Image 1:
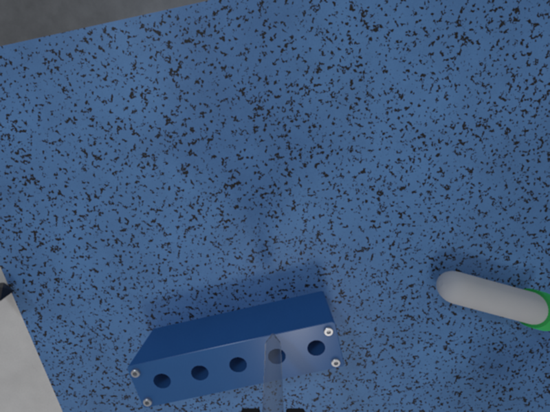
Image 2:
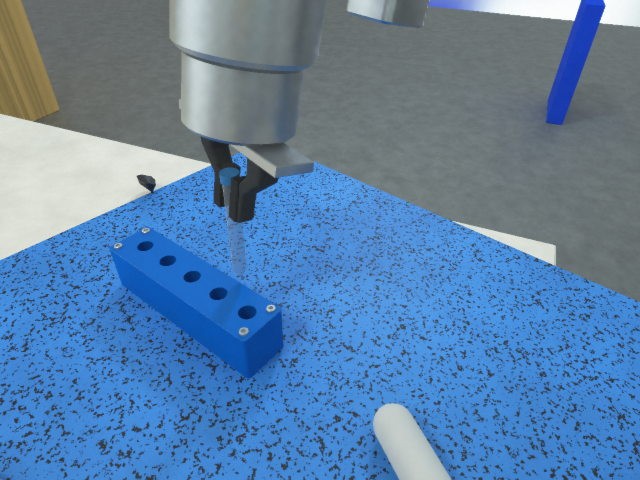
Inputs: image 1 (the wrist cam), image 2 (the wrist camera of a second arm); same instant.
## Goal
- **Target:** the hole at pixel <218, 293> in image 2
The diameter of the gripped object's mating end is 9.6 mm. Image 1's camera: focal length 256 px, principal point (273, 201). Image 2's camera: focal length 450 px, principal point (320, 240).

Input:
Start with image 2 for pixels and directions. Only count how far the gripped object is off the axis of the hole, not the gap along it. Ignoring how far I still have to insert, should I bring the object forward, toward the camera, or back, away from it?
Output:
I should bring it forward.
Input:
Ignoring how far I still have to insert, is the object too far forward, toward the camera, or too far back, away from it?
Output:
It's too far back.
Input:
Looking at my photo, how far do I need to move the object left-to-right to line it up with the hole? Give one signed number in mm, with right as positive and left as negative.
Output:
-16.2 mm
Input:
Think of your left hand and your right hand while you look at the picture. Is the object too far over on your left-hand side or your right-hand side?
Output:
It's too far over on the right-hand side.
